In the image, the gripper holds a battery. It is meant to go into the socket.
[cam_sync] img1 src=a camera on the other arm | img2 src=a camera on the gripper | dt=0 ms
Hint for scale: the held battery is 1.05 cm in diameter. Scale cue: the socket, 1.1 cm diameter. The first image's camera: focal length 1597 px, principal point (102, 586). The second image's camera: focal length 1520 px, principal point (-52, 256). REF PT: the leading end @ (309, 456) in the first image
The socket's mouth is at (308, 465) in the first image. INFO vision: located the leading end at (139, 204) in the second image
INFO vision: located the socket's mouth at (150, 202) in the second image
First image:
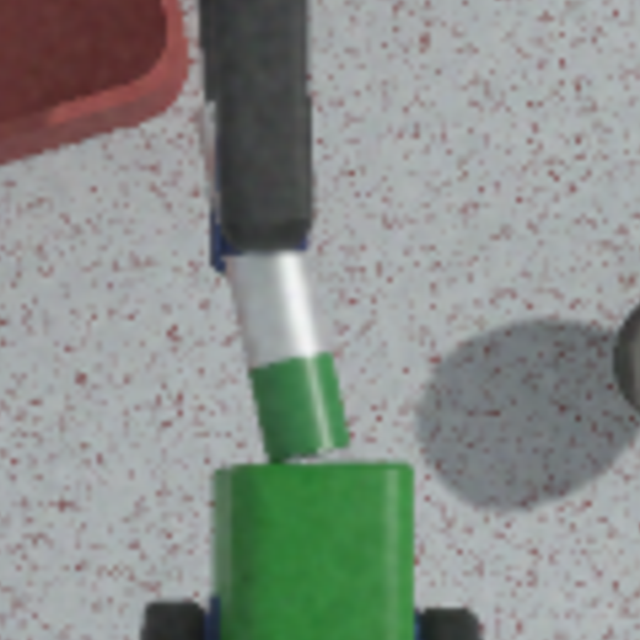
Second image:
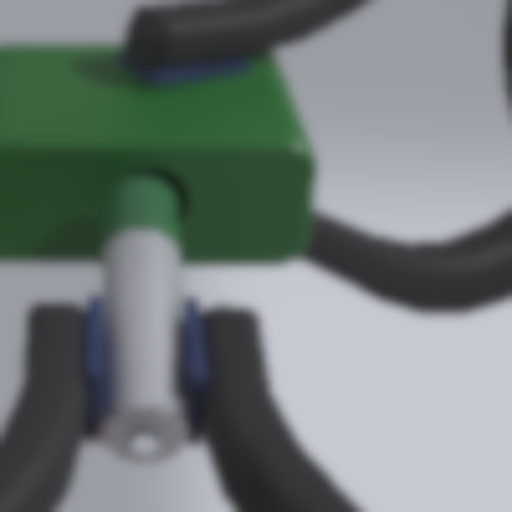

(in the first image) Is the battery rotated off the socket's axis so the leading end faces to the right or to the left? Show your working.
Leading end at (309, 456)
20 mm back along its center line: (276, 296)
If it were straight, that would be at (308, 292)
The difference has a component of 32.7 px to the left
At about 8.3 px/mm, that's 32.7 / 8.3 = 3.9 mm
Its rear end leans asin(3.9 / 20) = 11° that way, so its leading end points to the right
Final answer: right
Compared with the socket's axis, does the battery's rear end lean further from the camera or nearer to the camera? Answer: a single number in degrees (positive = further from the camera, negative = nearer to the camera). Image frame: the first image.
1
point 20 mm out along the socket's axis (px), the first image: (308, 299)
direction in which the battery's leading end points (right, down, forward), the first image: [0.21, 0.98, 0.02]
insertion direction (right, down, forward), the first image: [0.01, 1.00, 0.06]
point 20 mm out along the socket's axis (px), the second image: (160, 273)
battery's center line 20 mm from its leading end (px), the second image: (141, 300)
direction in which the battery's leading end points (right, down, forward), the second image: [0.08, -0.65, 0.75]
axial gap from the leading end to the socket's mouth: 1.1 mm
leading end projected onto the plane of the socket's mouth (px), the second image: (138, 200)
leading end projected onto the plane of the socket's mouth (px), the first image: (309, 465)
